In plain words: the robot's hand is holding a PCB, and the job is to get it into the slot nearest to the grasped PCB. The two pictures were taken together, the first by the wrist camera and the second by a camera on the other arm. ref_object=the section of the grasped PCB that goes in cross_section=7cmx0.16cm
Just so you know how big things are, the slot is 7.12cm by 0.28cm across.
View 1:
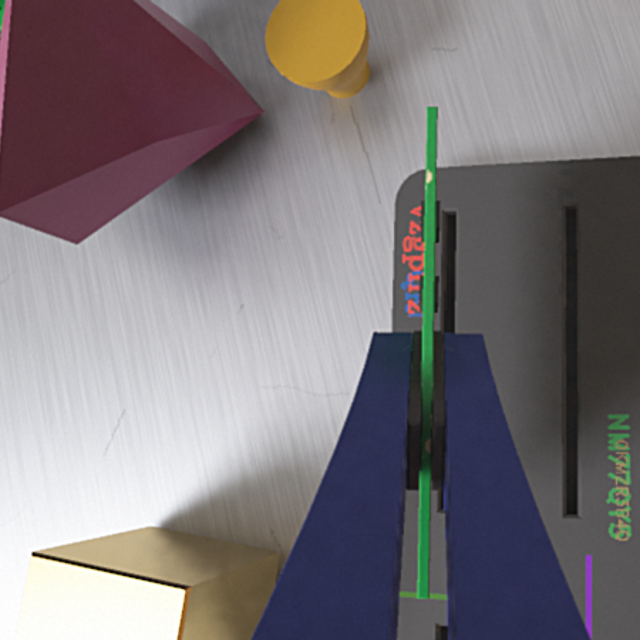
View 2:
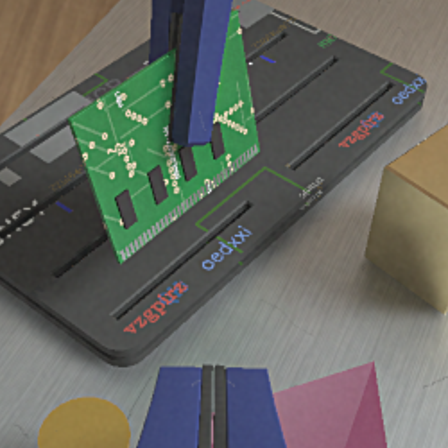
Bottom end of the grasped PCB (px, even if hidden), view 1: x=427, y=369
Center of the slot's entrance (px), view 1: x=448, y=356
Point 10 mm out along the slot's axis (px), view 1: x=439, y=352
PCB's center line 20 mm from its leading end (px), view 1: x=427, y=361
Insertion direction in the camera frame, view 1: [0.20, 0.12, 0.97]
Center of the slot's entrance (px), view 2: x=185, y=256
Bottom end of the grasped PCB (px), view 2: x=192, y=204
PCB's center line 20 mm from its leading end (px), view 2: x=179, y=150
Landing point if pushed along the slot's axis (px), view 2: x=194, y=249
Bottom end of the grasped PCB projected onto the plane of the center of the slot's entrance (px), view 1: x=448, y=376

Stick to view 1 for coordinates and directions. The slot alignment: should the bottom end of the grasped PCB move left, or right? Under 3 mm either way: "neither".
neither

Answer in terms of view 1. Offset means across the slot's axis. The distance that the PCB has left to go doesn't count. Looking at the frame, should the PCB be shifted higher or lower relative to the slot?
Higher

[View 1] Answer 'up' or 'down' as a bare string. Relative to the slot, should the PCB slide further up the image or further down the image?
up

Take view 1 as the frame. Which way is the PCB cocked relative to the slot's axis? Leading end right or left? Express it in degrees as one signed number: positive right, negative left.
-13.4

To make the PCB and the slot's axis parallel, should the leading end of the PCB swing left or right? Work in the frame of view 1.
Right

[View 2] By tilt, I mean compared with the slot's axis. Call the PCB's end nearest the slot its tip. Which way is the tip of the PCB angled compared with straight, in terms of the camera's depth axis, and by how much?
Toward the camera, 9.2°

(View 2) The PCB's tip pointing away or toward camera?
toward

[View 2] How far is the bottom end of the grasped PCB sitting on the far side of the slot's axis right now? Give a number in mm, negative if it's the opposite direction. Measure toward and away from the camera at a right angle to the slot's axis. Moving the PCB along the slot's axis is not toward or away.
3.5

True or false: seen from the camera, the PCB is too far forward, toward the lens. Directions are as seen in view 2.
False
